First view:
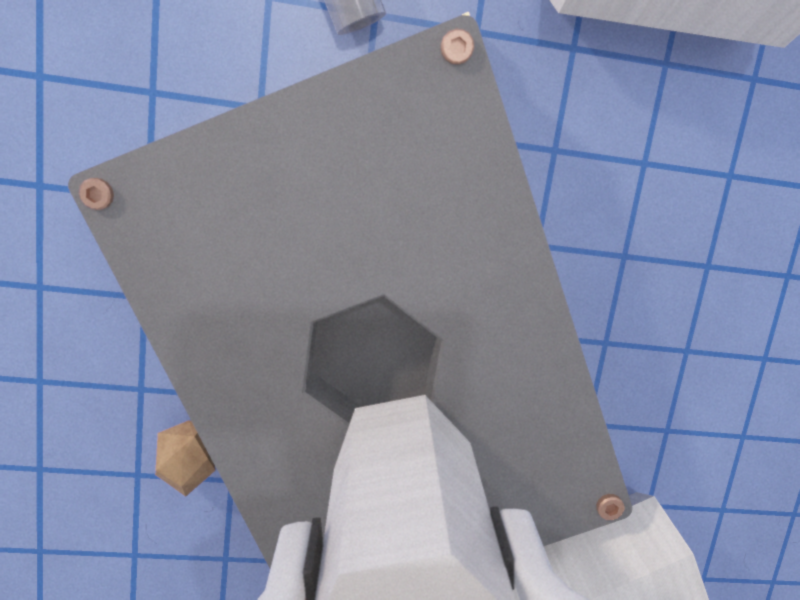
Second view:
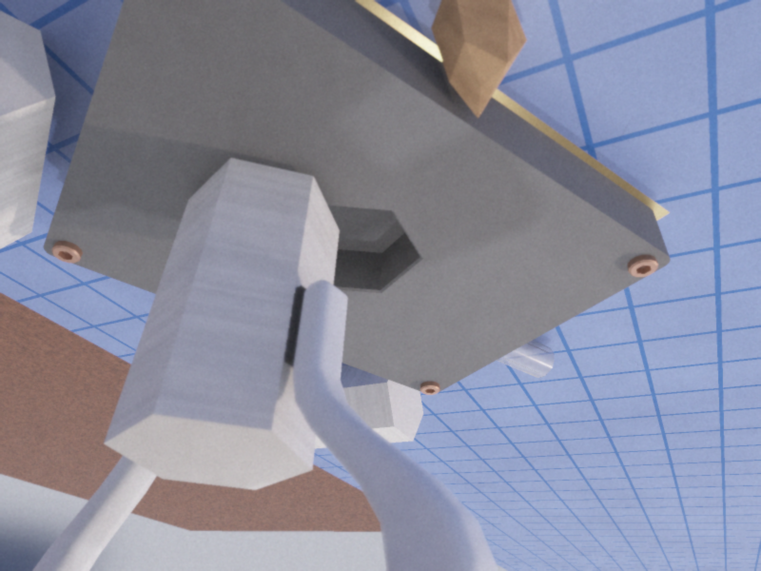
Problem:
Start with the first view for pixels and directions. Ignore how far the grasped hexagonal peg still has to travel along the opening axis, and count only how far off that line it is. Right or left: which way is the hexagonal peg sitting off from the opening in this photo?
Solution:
right
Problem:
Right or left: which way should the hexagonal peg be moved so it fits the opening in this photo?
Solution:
left
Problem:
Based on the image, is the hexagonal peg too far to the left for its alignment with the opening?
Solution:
No
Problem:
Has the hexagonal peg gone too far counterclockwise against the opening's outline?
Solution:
No
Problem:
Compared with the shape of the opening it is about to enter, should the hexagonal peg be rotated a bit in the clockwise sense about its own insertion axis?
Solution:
No
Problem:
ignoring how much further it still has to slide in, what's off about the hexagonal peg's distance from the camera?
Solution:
it's too far
